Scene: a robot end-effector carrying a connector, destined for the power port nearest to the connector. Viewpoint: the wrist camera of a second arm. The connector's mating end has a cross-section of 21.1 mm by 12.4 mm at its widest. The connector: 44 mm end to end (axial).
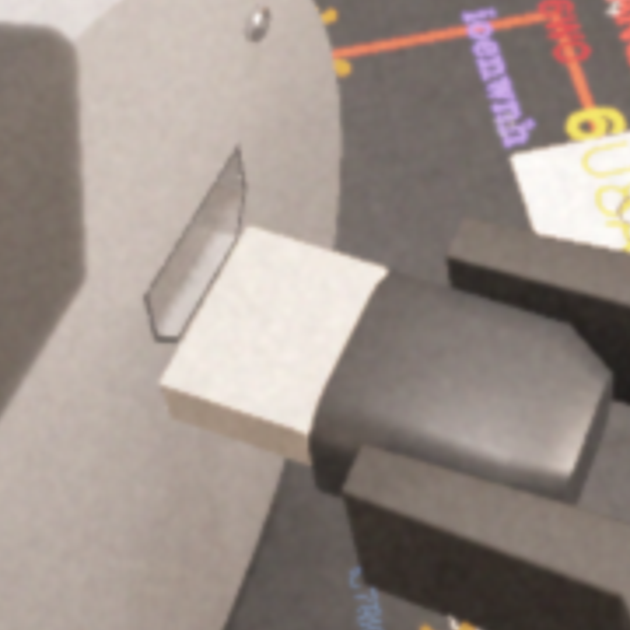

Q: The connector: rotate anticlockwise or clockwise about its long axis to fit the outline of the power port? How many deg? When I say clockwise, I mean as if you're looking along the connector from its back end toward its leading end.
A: clockwise, 2 deg
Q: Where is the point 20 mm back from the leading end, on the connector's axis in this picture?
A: [377, 386]
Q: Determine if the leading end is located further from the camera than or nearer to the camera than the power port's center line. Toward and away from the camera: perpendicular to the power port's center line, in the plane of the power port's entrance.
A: nearer
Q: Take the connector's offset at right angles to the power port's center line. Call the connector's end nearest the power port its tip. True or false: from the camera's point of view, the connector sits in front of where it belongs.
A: True
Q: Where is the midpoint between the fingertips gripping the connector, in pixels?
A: [414, 398]
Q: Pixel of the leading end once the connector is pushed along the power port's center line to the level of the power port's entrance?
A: [156, 313]
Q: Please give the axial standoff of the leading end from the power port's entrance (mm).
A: 6.8 mm
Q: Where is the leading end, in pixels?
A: [211, 331]
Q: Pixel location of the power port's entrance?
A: [200, 254]
